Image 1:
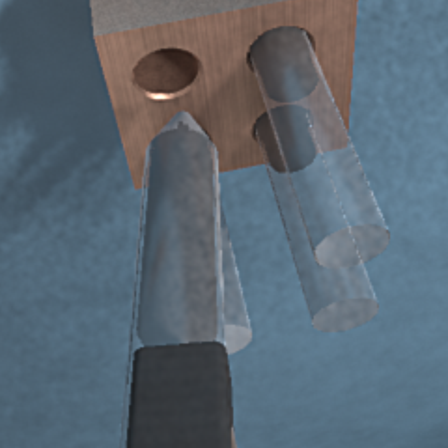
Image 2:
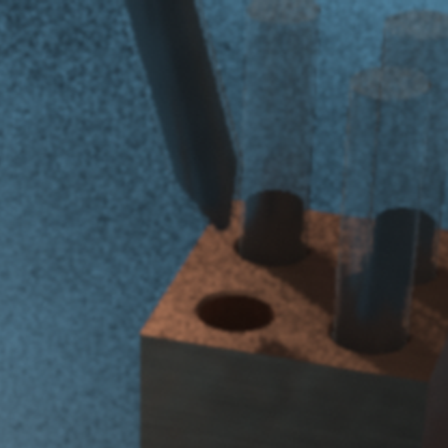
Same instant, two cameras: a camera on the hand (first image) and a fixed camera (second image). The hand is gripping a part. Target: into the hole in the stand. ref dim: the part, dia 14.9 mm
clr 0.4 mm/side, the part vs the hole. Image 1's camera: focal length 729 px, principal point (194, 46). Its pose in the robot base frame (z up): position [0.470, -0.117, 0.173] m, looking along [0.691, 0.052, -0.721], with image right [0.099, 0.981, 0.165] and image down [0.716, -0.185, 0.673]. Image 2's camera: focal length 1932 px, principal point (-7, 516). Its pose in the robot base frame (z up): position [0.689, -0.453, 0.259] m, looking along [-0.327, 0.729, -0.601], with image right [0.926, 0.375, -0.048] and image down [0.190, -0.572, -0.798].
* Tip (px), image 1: (182, 118)
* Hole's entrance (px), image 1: (167, 74)
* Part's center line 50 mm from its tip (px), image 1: (177, 303)
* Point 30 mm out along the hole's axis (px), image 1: (186, 173)
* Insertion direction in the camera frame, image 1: [-0.16, -0.67, 0.72]
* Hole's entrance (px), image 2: (236, 310)
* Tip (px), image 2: (223, 228)
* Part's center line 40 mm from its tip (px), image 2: (175, 57)
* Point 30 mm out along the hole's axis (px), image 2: (240, 180)
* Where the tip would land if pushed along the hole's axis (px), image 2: (221, 304)
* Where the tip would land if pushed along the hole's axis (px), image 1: (171, 62)

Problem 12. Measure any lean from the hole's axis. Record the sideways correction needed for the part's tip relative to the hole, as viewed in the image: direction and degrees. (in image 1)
Left, 8°

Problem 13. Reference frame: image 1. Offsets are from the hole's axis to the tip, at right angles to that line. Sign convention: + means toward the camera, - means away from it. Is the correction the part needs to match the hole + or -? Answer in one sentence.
The correction is -.

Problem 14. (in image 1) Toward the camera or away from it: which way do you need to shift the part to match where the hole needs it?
Away

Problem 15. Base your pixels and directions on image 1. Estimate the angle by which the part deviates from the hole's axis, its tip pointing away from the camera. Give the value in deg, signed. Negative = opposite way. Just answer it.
13
